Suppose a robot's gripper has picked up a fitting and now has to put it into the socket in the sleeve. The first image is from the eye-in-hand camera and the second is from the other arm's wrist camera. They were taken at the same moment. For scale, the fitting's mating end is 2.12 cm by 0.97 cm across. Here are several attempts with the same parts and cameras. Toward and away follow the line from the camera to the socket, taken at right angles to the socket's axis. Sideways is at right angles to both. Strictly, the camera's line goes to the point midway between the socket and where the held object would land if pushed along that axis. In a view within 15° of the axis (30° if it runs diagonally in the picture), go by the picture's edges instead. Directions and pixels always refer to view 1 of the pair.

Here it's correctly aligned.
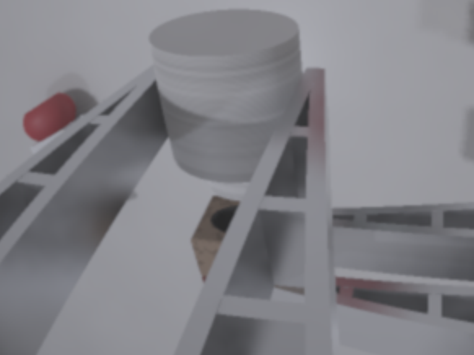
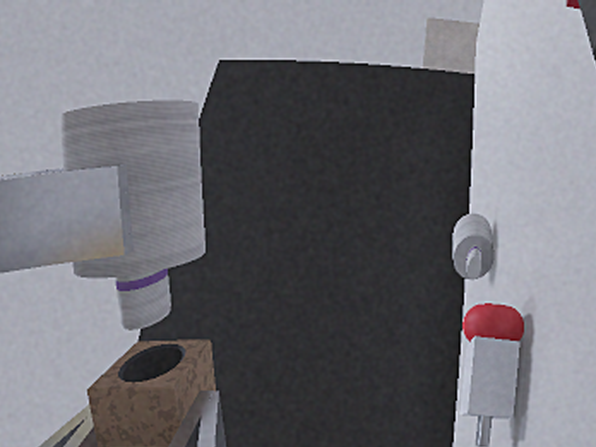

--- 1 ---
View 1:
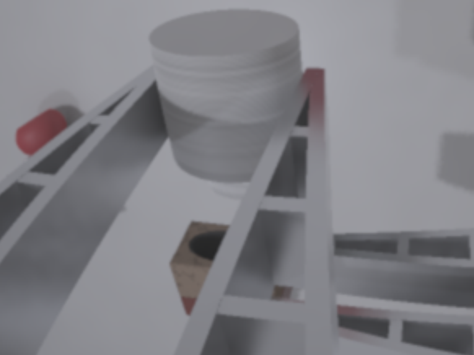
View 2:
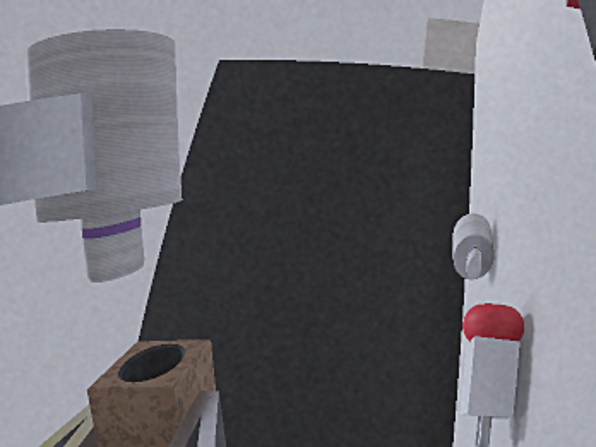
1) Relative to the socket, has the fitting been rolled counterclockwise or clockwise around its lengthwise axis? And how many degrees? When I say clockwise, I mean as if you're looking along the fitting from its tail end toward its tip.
0°

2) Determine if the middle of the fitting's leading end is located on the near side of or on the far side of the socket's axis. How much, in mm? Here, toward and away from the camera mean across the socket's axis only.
near side, 6 mm

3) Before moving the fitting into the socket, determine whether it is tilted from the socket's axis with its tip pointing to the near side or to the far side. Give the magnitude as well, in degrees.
0°

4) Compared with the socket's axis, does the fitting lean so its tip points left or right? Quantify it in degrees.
right, 1°

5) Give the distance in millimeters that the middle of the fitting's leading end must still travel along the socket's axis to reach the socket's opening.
23 mm

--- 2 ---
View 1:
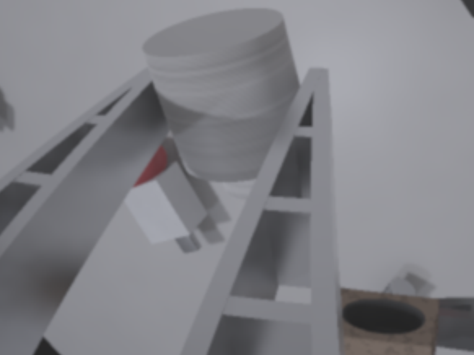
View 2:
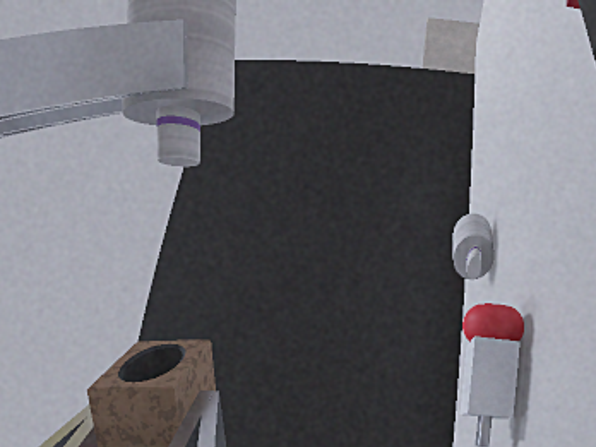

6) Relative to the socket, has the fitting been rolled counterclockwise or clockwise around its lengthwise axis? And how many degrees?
clockwise, 1°

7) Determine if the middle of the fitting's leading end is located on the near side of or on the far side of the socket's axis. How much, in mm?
far side, 11 mm

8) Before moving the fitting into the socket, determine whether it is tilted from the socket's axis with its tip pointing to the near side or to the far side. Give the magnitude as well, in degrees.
near side, 3°

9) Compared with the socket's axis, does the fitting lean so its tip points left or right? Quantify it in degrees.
right, 9°

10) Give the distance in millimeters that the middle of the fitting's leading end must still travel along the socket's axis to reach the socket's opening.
44 mm
